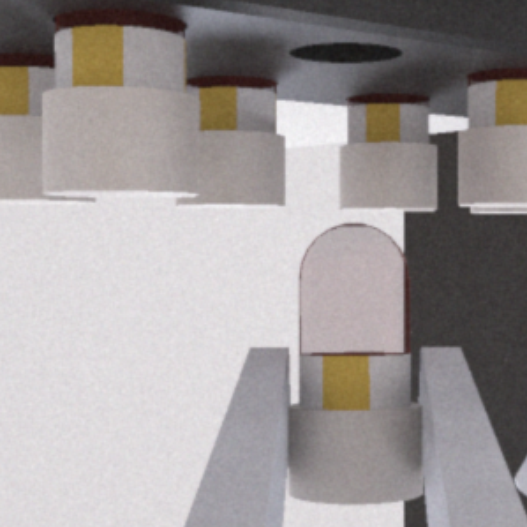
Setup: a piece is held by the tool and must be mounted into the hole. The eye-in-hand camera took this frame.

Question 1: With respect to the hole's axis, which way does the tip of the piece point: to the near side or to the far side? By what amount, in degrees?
Far side, 4°
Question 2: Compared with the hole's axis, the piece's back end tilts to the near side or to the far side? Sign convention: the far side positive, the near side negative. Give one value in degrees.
-4
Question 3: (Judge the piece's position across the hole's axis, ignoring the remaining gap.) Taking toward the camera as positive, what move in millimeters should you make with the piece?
-2.8 mm
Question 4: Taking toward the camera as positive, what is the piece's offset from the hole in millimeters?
2.8 mm
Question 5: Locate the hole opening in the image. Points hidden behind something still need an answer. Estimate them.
[346, 53]
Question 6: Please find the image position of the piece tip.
[353, 223]
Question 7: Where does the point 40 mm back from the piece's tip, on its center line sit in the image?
[355, 463]
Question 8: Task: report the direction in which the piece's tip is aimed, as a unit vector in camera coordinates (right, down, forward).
[-0.01, -1.00, 0.06]
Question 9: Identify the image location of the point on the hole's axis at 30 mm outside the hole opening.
[346, 229]
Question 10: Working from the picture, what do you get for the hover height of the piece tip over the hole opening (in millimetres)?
29.1 mm
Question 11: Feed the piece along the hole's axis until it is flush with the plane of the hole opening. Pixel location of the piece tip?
[353, 50]
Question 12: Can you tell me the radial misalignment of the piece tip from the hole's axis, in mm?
3.1 mm
